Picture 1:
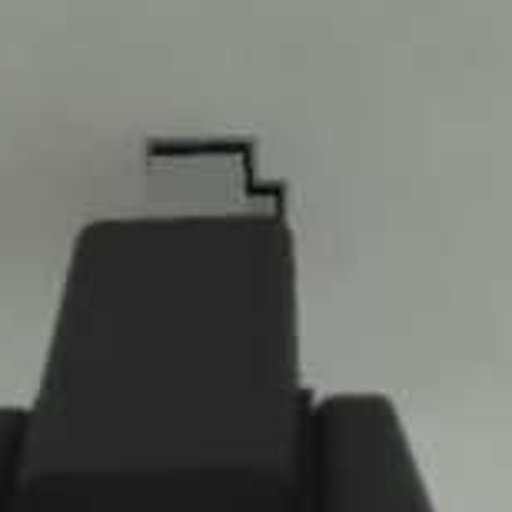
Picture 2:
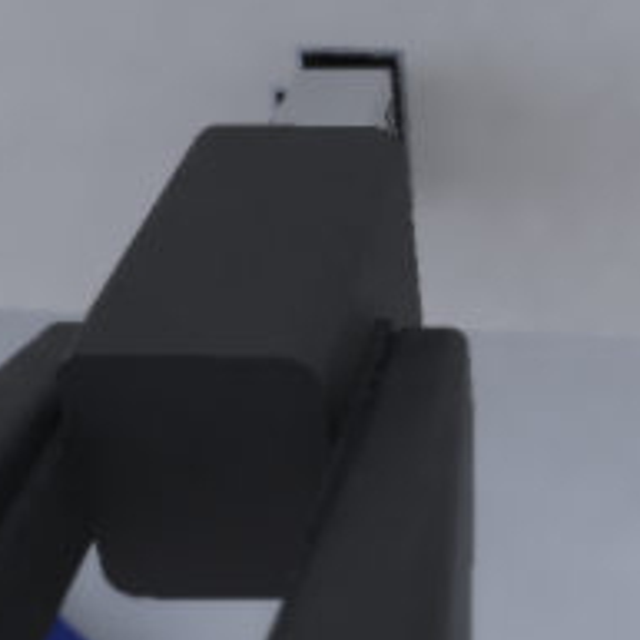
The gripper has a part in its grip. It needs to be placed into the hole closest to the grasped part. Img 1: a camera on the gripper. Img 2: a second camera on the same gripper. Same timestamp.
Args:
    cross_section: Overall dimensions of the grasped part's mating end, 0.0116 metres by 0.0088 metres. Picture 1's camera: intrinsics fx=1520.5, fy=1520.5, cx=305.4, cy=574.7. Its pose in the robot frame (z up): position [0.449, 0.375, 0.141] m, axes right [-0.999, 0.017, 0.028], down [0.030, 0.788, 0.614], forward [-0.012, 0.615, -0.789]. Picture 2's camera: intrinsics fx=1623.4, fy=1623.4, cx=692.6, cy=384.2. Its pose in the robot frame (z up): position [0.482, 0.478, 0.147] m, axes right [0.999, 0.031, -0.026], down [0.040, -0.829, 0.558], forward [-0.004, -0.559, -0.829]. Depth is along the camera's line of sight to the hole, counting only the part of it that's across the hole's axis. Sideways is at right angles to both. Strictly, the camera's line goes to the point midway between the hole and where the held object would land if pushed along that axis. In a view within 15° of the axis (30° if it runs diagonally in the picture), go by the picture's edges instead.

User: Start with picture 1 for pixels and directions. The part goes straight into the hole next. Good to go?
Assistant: Yes. It's lined up and straight, so slide it straight in.
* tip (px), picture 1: [203, 228]
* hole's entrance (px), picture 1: [205, 222]
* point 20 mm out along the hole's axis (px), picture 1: [197, 355]
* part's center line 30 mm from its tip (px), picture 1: [180, 455]
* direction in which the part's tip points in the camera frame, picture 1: [-0.01, -0.62, 0.78]
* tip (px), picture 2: [353, 140]
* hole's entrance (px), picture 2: [355, 128]
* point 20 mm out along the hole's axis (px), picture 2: [295, 258]
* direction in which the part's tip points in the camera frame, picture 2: [0.01, -0.55, 0.84]
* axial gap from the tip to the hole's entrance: 1.6 mm
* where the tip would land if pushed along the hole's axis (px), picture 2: [357, 131]
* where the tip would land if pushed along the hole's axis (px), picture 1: [203, 219]
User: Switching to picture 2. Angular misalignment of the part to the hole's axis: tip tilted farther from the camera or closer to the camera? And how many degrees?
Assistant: farther, 1°
